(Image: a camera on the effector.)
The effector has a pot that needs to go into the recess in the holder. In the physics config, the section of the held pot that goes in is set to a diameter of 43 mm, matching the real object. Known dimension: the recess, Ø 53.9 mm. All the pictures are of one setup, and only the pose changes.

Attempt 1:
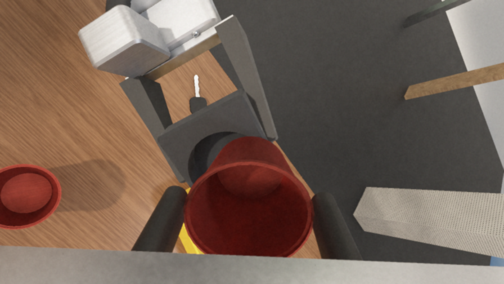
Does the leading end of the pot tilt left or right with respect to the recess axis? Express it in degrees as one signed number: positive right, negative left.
0.0

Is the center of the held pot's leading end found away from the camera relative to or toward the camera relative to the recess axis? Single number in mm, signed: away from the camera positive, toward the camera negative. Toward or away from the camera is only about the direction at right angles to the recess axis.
-8
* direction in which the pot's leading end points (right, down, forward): [0.02, -0.39, 0.92]

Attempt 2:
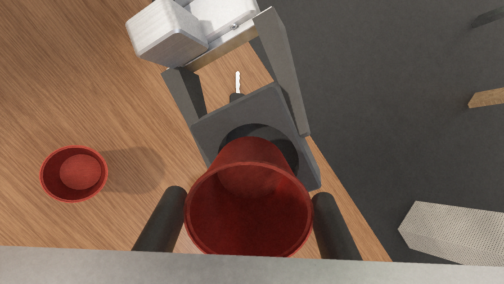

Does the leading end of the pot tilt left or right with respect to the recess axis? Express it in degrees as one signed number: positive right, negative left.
-9.3

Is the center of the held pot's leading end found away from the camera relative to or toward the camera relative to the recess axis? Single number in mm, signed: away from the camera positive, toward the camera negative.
-1
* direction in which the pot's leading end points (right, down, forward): [0.02, -0.39, 0.92]
